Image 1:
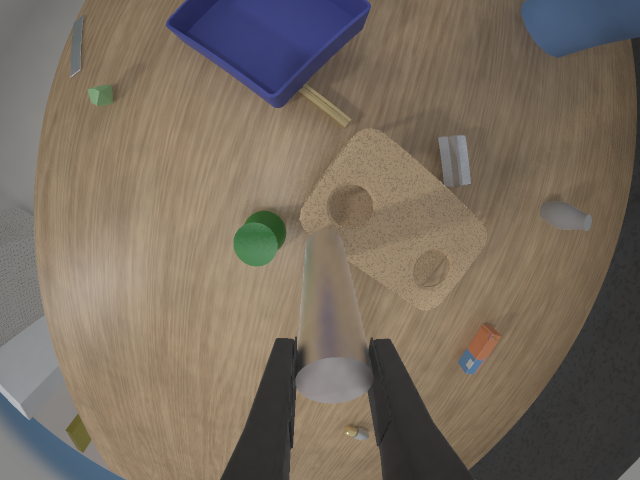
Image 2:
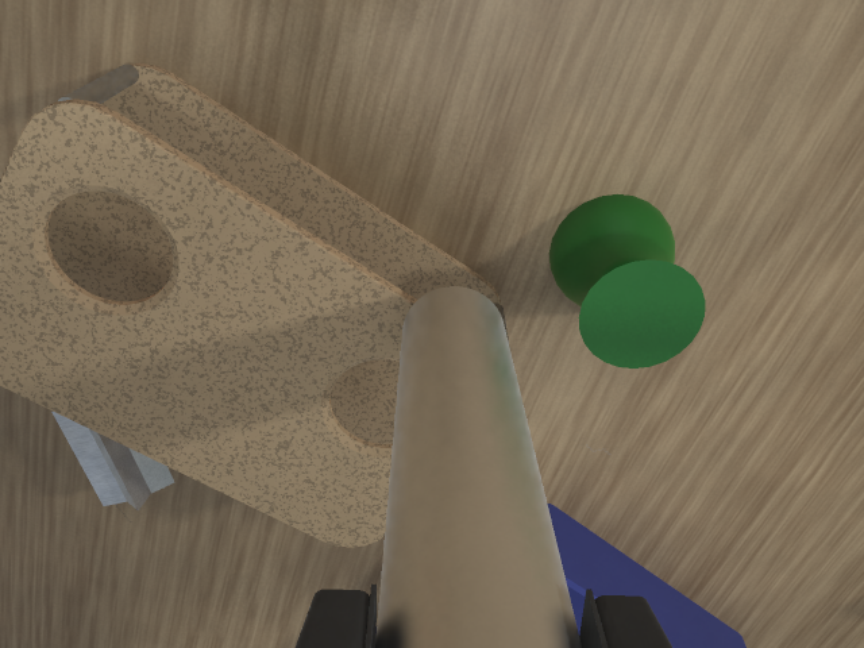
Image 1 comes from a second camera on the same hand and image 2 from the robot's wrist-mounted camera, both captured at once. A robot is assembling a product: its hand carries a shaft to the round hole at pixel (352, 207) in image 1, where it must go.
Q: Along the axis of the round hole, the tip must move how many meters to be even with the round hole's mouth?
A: 0.0036 m
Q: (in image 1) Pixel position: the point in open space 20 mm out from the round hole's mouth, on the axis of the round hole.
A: [356, 211]
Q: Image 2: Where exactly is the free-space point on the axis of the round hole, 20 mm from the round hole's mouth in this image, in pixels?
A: [379, 460]
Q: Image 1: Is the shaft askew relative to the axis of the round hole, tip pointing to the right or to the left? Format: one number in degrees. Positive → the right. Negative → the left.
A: 1
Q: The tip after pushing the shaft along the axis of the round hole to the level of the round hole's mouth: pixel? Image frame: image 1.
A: [324, 245]
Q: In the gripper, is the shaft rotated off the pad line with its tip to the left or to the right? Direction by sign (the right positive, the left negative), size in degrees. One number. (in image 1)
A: 0
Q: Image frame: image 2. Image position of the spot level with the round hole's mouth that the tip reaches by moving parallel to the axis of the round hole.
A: [453, 326]
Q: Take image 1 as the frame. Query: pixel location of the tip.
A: [324, 246]
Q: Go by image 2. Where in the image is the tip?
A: [453, 334]
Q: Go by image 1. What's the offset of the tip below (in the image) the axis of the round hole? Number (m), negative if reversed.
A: 0.0257
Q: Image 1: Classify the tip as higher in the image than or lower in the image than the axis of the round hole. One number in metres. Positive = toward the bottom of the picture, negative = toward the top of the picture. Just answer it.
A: 0.0257
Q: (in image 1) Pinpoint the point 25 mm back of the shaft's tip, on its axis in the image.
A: [325, 264]
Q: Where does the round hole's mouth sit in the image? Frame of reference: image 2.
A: [384, 409]
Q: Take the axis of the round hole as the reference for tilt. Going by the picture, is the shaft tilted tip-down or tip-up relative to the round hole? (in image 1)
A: tip-up
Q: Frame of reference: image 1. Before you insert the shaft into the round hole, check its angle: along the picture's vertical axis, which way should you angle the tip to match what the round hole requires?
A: Down
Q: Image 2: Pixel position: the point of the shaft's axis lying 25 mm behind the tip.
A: [457, 382]
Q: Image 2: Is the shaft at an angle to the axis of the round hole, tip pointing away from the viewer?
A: yes
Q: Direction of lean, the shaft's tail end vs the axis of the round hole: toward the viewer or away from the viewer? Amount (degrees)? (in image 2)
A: 8 deg toward
